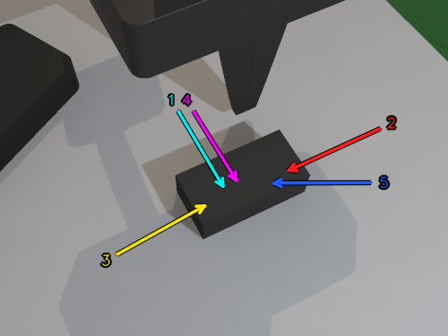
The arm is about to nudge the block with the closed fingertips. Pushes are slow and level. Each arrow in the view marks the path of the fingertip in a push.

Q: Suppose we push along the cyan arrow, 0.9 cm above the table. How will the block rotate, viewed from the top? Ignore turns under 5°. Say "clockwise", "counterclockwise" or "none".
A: counterclockwise
